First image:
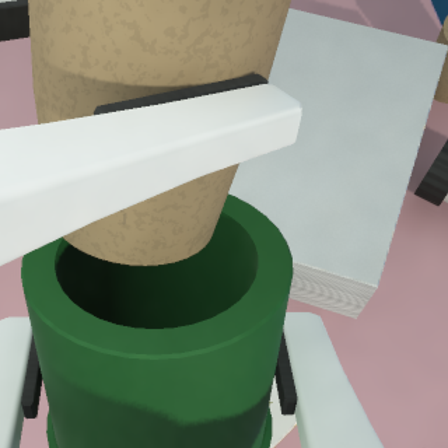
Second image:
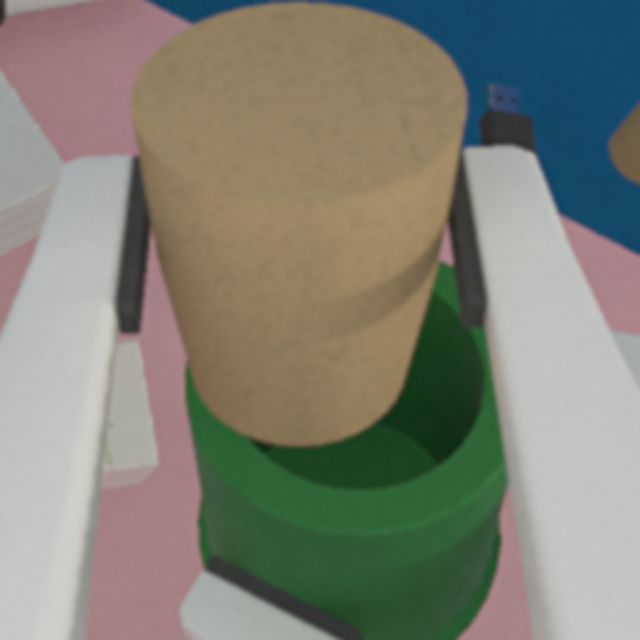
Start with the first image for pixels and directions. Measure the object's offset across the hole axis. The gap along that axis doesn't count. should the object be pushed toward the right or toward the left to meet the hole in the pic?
toward the right

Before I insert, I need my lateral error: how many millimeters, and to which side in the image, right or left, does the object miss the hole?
3 mm, left

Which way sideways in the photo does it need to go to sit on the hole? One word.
right

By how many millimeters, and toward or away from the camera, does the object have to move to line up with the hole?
5 mm toward the camera.

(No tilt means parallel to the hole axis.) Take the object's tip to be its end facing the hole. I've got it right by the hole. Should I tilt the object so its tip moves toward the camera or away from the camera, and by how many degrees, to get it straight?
Tip away from the camera, 3°

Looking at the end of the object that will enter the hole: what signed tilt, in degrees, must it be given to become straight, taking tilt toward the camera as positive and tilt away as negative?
-3°

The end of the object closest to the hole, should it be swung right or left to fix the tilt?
It should be swung right.

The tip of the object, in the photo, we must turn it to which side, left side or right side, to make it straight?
right
